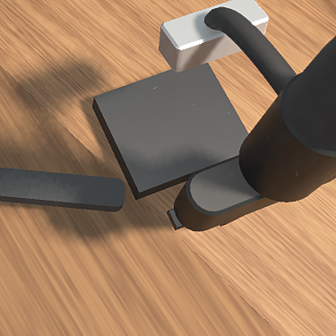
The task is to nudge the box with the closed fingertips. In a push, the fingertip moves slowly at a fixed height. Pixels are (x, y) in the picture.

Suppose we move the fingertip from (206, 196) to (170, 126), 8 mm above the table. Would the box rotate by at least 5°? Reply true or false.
false
